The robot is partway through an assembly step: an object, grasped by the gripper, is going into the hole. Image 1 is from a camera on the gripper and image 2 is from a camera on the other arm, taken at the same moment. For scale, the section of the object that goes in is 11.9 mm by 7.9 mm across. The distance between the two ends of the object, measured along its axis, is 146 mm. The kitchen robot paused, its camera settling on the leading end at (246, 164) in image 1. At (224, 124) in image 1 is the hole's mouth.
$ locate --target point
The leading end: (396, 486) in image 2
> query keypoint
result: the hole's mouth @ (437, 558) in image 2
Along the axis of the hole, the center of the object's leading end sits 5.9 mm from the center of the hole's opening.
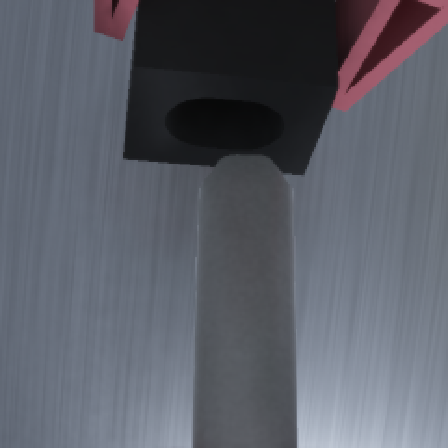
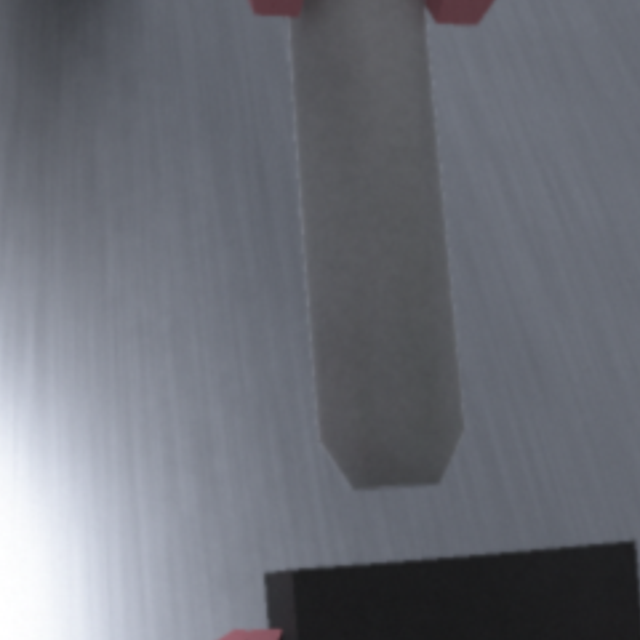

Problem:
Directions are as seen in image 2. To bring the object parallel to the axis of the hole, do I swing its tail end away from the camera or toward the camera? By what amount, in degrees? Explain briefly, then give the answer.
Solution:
Leading end at (396, 486)
30 mm back along its center line: (365, 122)
If it were straight, that would be at (368, 121)
The difference has a component of 0.7 px away from the camera
At about 3.64 px/mm, that's 0.7 / 3.64 = 0.2 mm
Its tail end leans asin(0.2 / 30) = 0° that way
Answer: 0°
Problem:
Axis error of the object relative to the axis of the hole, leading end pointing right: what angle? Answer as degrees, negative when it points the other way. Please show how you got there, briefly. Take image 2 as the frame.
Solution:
Leading end at (396, 486)
30 mm back along its center line: (365, 122)
If it were straight, that would be at (368, 121)
The difference has a component of 2.8 px left
At about 12.12 px/mm, that's 2.8 / 12.12 = 0.2 mm
Its tail end leans asin(0.2 / 30) = 0° that way
Answer: 0
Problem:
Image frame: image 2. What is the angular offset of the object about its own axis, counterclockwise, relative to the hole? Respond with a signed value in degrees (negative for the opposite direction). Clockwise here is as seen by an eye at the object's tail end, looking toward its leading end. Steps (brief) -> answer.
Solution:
Across its leading end, its midline runs from (353, 489) to (439, 483)
Matched to the hole, that would run from (352, 490) to (441, 483)
So it's rolled about 8° counterclockwise
Answer: 8
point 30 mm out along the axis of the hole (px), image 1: (220, 339)
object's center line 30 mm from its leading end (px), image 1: (245, 388)
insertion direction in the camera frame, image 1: [0.00, -0.86, 0.50]
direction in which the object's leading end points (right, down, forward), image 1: [-0.01, -0.87, 0.49]
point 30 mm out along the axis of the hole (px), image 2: (406, 190)
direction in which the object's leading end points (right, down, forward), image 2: [0.09, 0.98, -0.18]
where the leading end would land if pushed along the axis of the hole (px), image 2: (403, 561)
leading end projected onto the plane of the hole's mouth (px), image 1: (246, 125)
